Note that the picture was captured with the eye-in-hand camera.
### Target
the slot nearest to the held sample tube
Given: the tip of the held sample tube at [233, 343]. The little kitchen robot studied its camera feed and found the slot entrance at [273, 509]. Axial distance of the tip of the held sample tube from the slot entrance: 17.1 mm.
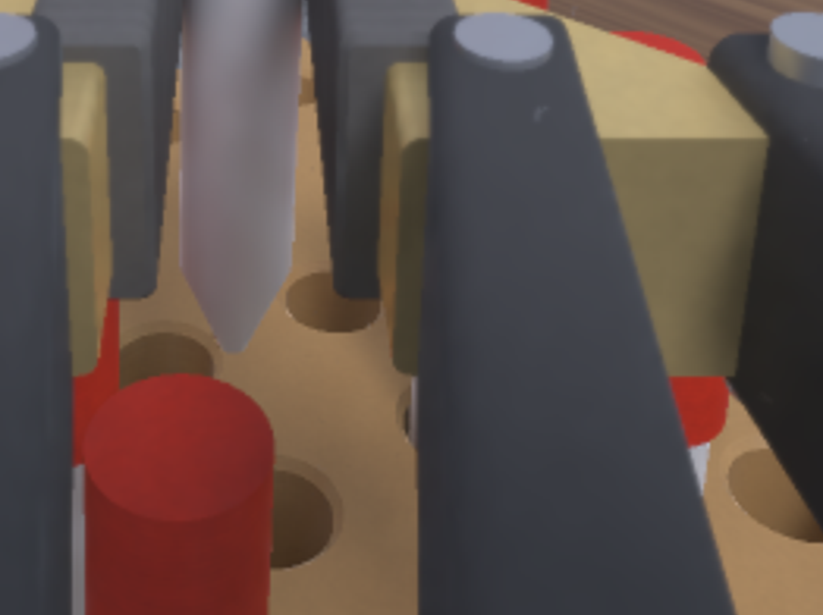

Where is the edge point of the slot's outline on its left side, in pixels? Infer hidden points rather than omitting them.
[213, 506]

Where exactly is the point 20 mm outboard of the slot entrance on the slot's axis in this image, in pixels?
[281, 312]

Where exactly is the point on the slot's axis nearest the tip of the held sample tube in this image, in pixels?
[279, 341]

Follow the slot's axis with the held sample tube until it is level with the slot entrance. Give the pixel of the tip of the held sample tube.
[228, 511]

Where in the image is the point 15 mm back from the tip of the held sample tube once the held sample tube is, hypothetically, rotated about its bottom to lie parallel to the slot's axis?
[237, 185]

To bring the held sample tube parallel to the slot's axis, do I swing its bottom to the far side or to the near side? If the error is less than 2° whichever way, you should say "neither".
Near side

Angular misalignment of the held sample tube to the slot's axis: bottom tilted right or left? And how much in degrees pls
0°

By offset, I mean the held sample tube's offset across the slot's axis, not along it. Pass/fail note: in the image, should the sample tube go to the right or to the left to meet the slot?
To the right

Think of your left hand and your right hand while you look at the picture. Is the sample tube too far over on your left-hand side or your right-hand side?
It's too far over on the left-hand side.
